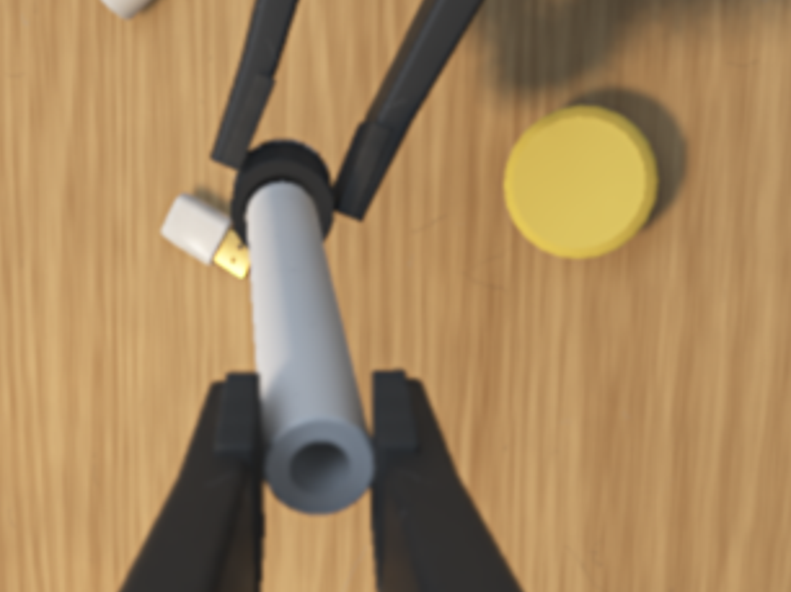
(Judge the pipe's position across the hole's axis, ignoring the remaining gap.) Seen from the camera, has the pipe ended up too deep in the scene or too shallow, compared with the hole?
Too shallow
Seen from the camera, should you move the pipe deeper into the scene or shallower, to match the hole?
Deeper
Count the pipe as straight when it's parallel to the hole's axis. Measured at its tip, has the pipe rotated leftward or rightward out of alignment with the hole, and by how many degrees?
Leftward, 3°
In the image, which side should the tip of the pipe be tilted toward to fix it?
Right
